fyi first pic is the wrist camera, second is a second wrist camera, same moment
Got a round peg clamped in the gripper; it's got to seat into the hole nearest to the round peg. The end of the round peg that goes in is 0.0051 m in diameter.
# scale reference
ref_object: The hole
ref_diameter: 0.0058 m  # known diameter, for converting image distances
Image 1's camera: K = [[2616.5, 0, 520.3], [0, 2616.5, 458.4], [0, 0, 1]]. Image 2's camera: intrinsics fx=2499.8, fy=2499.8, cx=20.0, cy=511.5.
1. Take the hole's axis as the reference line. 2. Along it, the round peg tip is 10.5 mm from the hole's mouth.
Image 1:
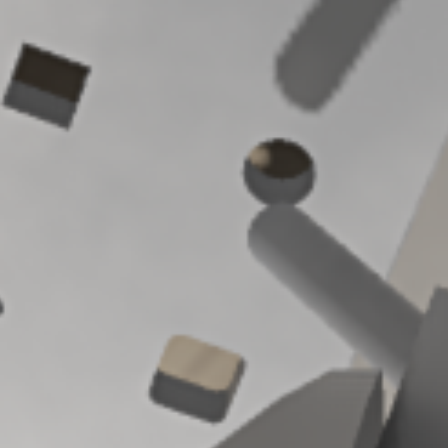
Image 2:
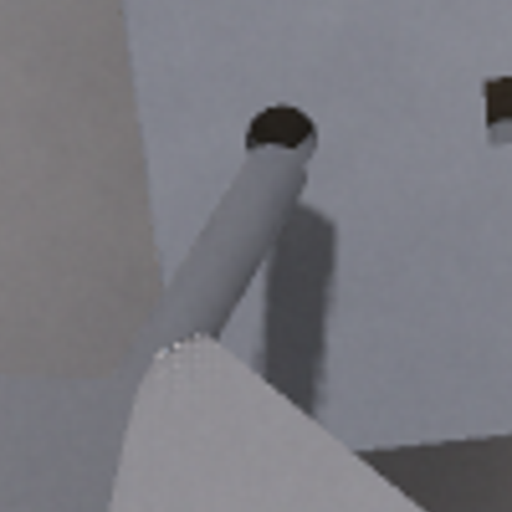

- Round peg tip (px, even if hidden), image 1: [276, 232]
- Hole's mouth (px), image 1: [279, 173]
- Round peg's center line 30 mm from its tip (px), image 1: [429, 368]
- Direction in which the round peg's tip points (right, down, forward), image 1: [-0.42, -0.37, 0.83]
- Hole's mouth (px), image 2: [281, 140]
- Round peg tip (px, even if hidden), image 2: [277, 169]
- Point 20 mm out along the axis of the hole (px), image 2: [286, 218]
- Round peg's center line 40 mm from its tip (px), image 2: [100, 465]
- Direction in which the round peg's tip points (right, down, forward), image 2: [0.37, -0.59, 0.72]
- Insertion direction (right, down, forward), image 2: [0.08, -0.42, 0.90]
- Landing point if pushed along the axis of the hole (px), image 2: [275, 130]
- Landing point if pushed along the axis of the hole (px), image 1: [280, 184]

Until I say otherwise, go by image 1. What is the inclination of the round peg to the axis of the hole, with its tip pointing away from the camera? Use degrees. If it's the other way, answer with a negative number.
5

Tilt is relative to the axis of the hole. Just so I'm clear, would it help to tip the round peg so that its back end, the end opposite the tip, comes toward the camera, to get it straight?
No

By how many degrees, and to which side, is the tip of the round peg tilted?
21° to the left

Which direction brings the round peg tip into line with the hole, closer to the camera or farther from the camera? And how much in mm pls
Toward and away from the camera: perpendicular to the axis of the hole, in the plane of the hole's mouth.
Closer, 0.9 mm

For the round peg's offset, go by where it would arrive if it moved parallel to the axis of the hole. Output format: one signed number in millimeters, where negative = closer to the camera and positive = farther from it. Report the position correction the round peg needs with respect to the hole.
-0.9

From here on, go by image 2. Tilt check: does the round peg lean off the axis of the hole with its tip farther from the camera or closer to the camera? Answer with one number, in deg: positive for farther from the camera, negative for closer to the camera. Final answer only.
-12
